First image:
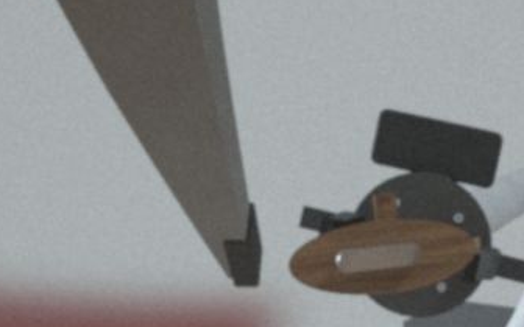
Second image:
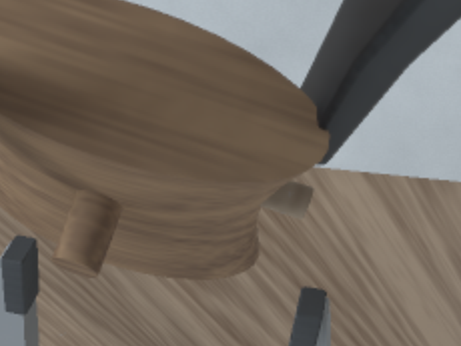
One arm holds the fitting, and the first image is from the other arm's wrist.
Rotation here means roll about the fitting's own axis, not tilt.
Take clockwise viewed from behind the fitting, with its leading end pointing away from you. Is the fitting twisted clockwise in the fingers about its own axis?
Yes
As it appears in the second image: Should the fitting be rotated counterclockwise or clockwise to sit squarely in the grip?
Counterclockwise
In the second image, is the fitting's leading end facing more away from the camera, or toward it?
Away
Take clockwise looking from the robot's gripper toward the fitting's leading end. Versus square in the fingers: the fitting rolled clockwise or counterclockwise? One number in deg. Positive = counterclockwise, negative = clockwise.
-20.4
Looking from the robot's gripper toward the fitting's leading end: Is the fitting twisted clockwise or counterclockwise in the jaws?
Clockwise
